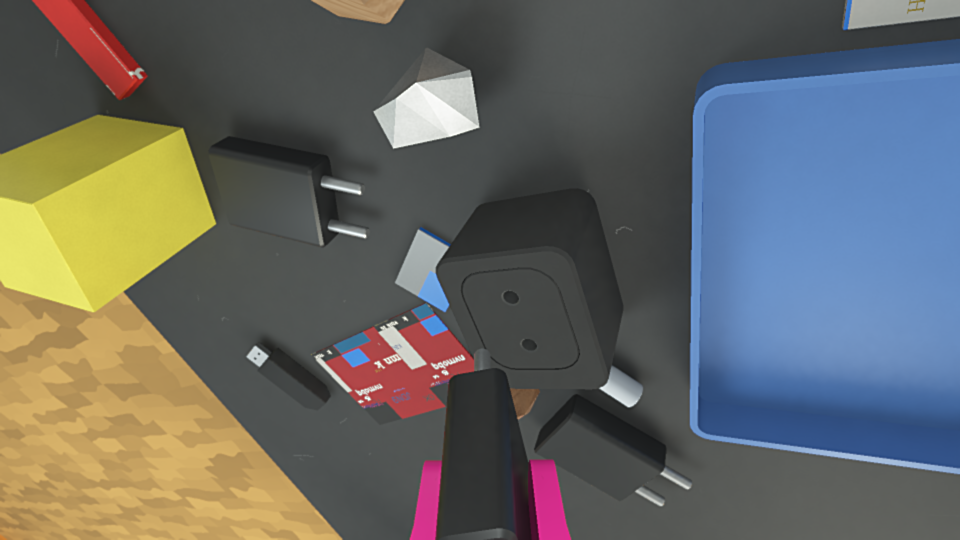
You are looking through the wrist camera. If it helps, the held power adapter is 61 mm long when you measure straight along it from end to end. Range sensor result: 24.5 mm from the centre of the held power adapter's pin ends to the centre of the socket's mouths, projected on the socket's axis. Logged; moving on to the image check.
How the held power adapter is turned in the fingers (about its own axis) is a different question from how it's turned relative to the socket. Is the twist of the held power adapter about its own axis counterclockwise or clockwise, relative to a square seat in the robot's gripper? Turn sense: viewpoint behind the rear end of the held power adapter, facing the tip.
counterclockwise
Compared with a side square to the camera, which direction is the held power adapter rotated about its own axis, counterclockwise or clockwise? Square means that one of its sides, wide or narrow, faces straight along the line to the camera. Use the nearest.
counterclockwise
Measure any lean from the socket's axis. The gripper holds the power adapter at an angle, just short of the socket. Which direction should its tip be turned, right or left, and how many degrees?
Right, 16 degrees
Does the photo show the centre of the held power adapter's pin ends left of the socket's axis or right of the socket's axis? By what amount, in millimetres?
1 mm left
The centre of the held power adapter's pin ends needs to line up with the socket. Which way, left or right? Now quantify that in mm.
1 mm right
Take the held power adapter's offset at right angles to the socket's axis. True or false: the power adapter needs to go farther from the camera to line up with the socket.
False
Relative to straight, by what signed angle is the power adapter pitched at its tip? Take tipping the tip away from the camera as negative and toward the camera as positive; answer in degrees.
-15°
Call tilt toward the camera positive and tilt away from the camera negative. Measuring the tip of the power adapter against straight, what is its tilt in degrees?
-15°
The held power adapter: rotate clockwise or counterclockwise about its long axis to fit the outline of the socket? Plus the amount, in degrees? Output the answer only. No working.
7° counterclockwise
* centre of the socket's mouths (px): (520, 322)
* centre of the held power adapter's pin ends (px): (489, 381)
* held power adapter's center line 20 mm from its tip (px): (490, 434)
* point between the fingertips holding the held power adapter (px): (489, 471)
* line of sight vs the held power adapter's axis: 39°
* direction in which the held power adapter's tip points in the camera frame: [0.00, -0.46, 0.89]
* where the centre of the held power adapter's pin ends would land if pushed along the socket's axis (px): (514, 324)
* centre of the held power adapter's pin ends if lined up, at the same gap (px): (495, 379)
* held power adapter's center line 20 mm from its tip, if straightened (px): (464, 439)
